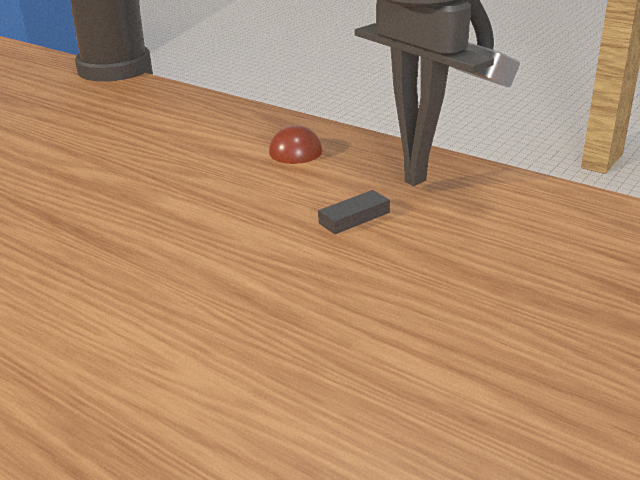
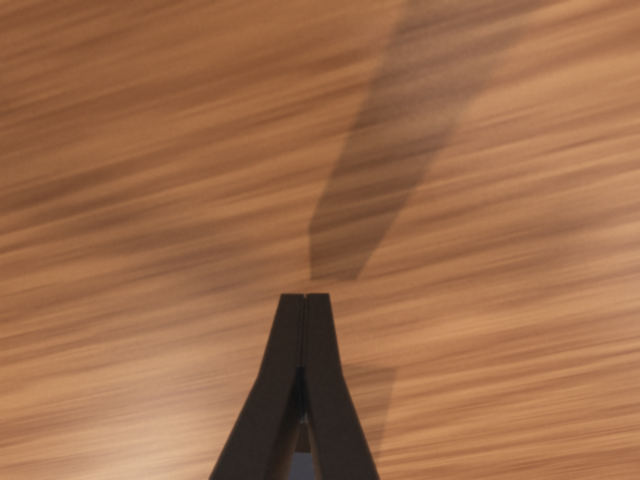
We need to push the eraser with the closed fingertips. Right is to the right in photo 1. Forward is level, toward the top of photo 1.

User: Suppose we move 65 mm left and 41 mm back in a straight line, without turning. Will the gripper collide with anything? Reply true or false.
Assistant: true
